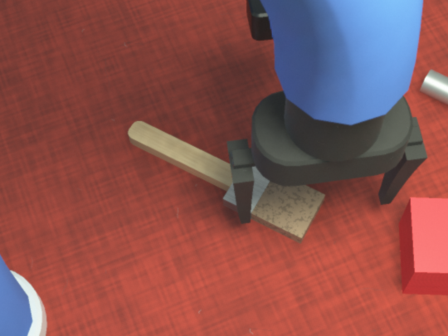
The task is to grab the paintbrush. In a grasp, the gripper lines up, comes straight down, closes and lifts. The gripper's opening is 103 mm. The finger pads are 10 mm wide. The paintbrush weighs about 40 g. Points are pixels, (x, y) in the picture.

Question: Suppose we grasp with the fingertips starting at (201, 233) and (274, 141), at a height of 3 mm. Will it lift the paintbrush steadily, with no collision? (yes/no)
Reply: yes
